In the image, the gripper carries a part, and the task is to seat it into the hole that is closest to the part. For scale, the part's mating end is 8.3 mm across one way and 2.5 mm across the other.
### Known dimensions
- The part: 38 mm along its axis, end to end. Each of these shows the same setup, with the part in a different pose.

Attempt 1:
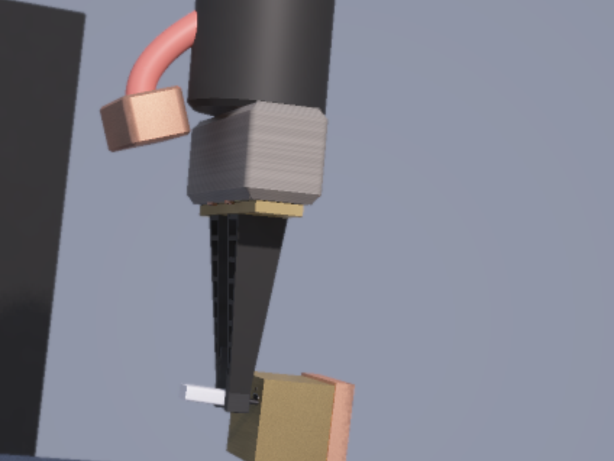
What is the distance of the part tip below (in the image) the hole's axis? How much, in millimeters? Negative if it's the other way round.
2

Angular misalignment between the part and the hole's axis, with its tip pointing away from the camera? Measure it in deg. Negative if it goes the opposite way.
2

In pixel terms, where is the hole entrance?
(255, 397)

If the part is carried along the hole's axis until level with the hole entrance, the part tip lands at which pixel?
(256, 402)

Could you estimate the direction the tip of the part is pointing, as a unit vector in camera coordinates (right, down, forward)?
[0.92, 0.15, 0.35]

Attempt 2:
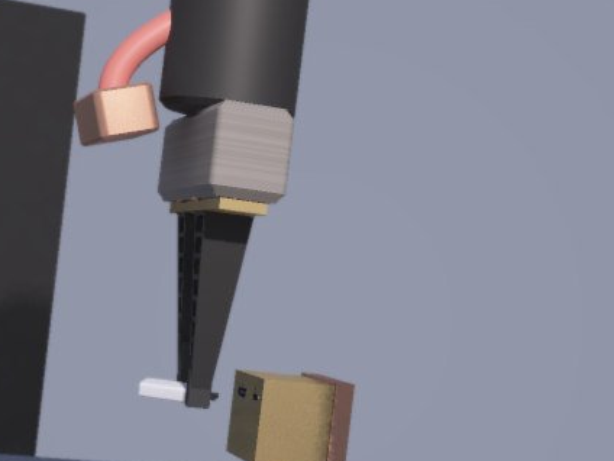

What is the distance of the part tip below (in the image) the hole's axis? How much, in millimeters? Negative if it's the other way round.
2

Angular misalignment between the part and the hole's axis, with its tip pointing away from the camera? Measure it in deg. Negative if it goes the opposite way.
-30

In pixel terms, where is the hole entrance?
(255, 397)

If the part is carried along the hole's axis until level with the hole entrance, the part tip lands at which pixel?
(252, 400)

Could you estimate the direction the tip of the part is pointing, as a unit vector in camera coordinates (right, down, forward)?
[0.97, 0.12, -0.20]

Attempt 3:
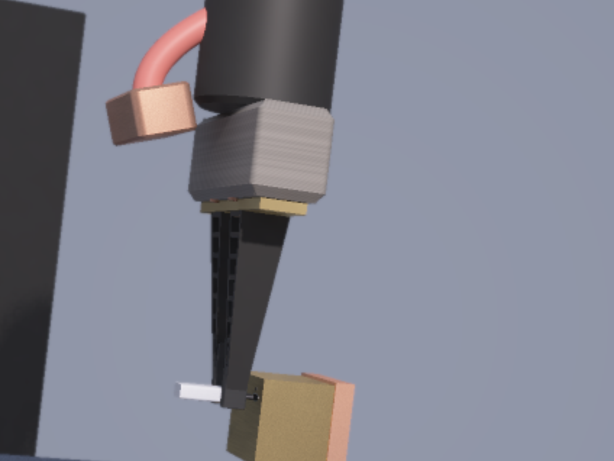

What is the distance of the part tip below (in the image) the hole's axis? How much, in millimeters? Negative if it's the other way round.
0

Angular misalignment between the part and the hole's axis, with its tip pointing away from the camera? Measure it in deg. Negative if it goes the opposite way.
0

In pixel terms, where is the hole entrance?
(255, 397)

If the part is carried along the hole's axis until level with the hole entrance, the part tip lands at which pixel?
(255, 397)

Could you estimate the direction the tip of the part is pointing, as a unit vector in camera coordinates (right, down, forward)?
[0.94, 0.10, 0.33]

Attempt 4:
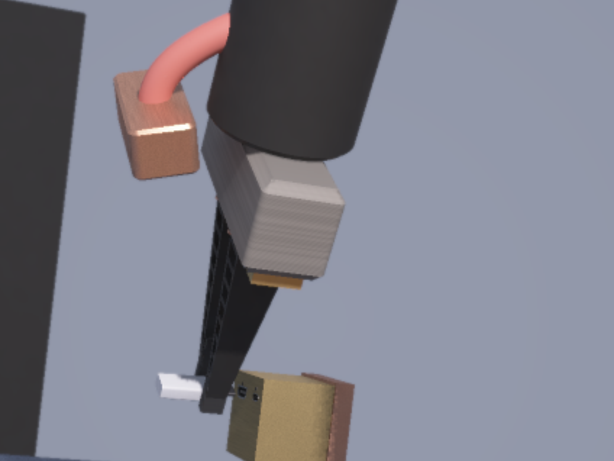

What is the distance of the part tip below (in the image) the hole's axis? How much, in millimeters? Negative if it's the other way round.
-2

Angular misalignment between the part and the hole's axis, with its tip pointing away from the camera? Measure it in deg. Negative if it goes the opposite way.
2

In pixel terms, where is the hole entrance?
(255, 397)

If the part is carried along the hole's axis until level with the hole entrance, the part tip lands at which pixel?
(256, 393)

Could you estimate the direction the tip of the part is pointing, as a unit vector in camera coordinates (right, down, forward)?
[0.93, 0.09, 0.36]

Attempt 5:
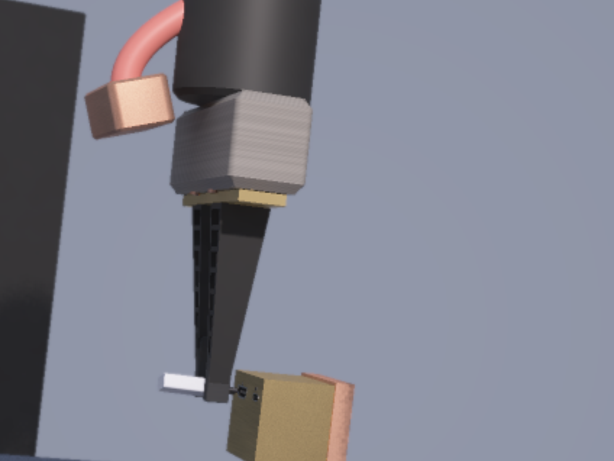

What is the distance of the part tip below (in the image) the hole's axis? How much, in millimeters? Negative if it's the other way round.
-2

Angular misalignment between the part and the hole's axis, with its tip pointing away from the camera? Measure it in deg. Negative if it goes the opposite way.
1

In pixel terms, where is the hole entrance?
(255, 397)

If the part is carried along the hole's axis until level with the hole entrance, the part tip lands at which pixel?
(256, 393)

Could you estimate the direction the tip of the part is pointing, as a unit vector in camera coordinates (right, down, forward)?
[0.93, 0.14, 0.33]

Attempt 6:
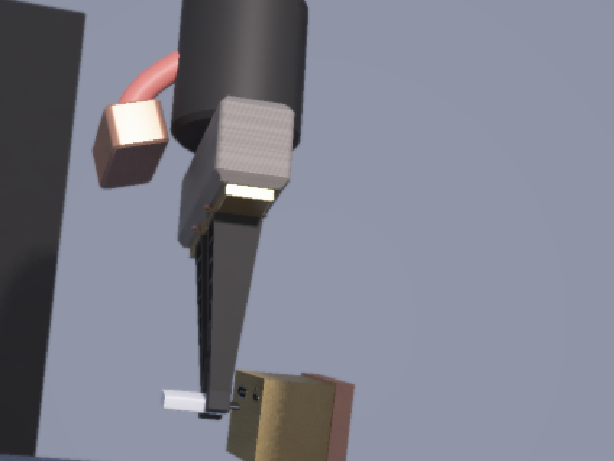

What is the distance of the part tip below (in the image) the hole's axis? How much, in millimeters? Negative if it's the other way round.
5

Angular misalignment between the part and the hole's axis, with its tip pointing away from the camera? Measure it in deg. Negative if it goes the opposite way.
-5

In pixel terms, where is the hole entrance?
(255, 397)

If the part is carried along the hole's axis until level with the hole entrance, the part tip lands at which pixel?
(253, 407)

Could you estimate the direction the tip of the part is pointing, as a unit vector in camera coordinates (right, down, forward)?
[0.96, 0.11, 0.24]

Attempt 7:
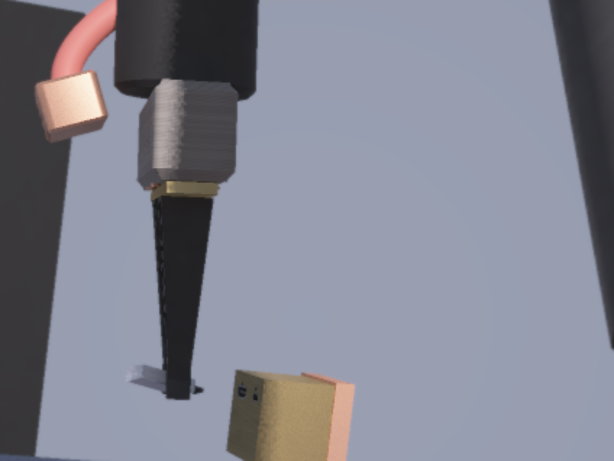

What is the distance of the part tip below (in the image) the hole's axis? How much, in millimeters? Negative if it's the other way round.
0

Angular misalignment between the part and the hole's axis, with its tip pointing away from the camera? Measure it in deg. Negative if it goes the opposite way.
19

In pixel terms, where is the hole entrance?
(255, 397)

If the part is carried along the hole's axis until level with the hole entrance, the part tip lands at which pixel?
(256, 396)

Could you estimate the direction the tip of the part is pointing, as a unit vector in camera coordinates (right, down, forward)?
[0.75, 0.26, 0.60]

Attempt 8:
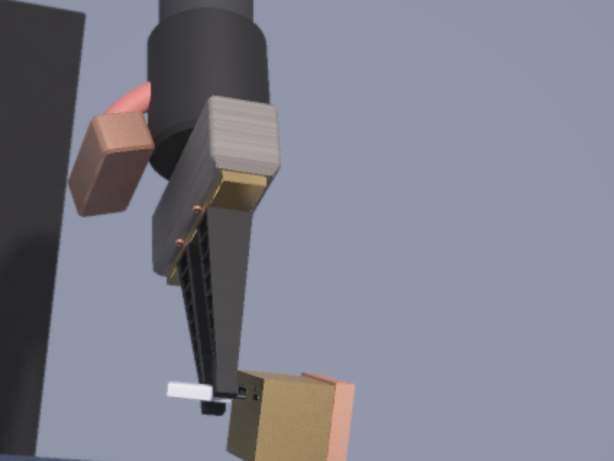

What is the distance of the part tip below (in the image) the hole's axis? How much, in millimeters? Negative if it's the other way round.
0

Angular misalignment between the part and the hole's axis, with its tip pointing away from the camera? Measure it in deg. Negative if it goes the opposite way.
-17

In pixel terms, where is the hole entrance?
(255, 397)

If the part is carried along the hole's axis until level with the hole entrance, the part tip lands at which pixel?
(257, 397)

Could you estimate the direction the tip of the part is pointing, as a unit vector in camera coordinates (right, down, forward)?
[0.99, 0.10, 0.03]
